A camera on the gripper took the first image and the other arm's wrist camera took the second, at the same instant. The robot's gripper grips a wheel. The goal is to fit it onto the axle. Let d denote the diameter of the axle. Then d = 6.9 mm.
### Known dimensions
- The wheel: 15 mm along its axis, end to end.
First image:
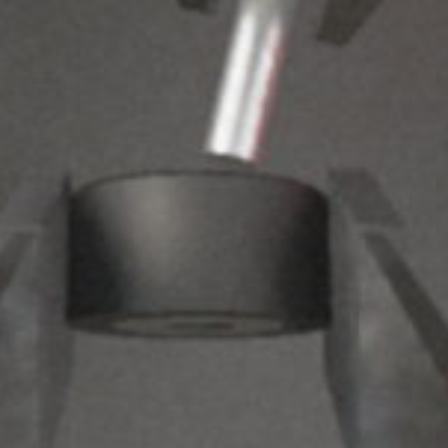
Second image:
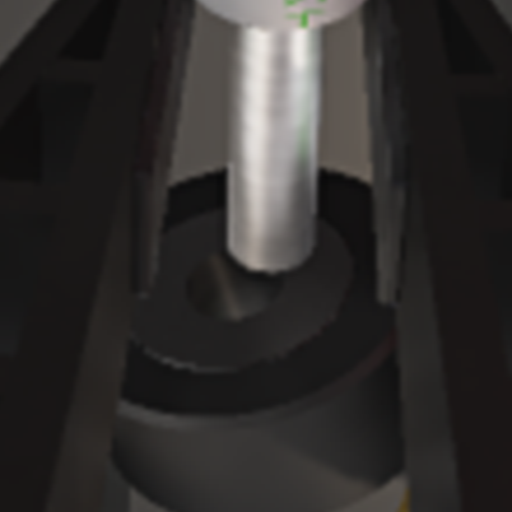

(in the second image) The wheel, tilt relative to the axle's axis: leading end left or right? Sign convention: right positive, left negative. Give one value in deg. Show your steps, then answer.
Leading end at [235, 282]
10 mm back along its center line: [261, 353]
If it were straight, that would be at [234, 355]
The difference has a component of 27.1 px right
At about 11.66 px/mm, that's 27.1 / 11.66 = 2.3 mm
Its back end leans asin(2.3 / 10) = 13° that way, so its leading end points left
=> -13
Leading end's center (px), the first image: [198, 196]
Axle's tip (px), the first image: [230, 160]
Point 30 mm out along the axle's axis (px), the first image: [172, 407]
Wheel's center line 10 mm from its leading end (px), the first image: [198, 279]
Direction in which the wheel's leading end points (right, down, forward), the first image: [0.00, -0.95, 0.30]
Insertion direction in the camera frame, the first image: [0.23, -0.92, 0.31]
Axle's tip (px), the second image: [270, 241]
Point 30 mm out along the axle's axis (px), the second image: [262, 450]
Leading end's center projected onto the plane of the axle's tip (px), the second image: [236, 240]
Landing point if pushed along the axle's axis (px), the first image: [208, 155]
